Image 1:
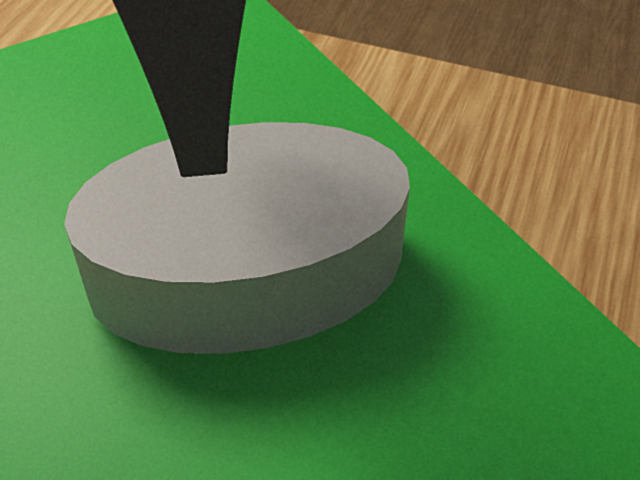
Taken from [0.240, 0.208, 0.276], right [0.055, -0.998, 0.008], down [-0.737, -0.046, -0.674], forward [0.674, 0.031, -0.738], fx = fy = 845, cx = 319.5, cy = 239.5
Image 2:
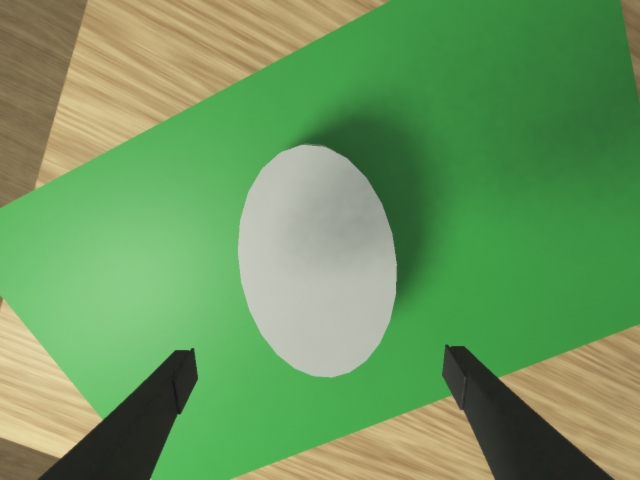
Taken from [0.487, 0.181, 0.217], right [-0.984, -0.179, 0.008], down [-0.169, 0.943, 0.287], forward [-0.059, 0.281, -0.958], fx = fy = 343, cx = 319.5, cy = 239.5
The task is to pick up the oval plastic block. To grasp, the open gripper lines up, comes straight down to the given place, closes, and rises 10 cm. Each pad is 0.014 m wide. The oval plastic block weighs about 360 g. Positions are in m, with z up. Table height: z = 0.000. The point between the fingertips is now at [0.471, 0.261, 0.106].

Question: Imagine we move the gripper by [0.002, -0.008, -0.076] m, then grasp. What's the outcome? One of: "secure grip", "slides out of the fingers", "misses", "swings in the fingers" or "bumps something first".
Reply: secure grip
